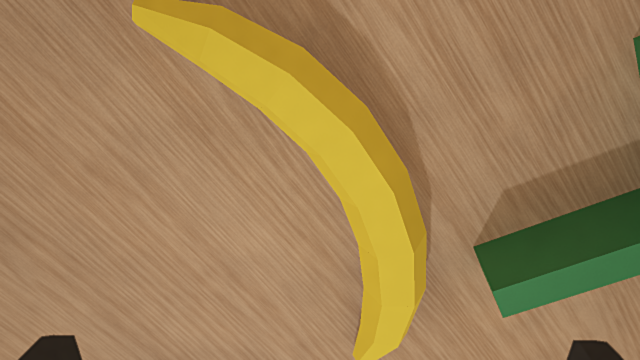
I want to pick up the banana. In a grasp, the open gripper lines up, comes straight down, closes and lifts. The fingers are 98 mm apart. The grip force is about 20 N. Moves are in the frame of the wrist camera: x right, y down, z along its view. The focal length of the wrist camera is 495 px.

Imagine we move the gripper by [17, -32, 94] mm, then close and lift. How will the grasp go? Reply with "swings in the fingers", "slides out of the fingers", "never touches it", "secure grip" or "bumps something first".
secure grip
